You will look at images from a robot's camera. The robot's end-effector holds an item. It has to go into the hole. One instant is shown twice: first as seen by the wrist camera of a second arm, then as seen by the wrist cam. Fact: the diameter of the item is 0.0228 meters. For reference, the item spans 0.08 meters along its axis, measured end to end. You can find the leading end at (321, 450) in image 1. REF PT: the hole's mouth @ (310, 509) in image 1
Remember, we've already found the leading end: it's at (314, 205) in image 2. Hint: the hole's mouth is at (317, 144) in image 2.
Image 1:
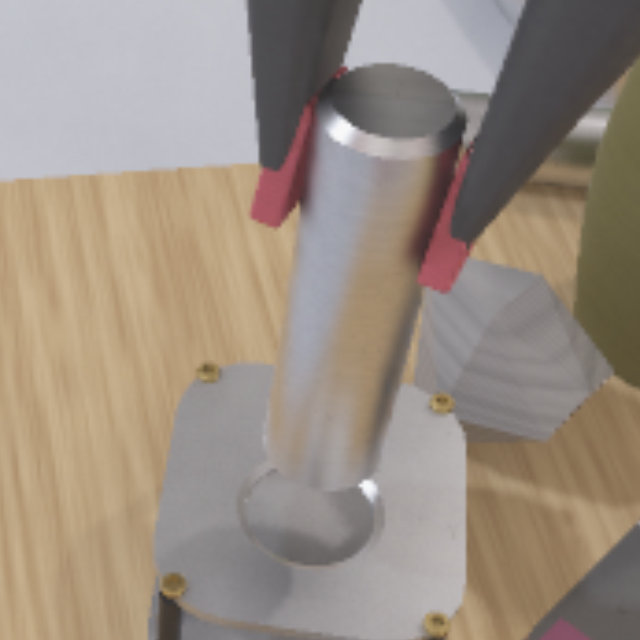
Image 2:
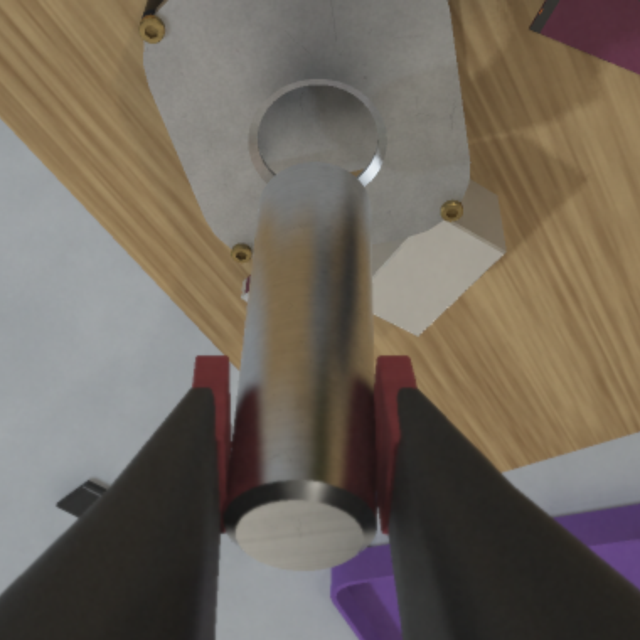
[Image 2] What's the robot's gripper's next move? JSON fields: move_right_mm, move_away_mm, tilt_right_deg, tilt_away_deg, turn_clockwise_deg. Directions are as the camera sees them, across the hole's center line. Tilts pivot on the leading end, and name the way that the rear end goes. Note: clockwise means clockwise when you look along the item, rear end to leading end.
{"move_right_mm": -0.1, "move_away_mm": -1.2, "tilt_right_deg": 0, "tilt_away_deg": 1, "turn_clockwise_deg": 0}
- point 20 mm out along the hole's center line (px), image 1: (323, 445)
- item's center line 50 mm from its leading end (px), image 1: (361, 254)
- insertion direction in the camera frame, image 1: [-0.01, 0.65, 0.76]
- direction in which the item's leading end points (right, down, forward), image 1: [-0.01, 0.65, 0.76]
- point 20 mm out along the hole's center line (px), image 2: (314, 201)
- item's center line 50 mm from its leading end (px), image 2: (306, 385)
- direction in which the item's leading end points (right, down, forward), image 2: [0.06, -0.78, 0.62]
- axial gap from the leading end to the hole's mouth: 19.8 mm
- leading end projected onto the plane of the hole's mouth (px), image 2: (317, 149)
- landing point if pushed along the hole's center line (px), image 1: (308, 513)

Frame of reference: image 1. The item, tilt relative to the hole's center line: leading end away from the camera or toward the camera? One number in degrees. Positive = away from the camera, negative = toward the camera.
-1
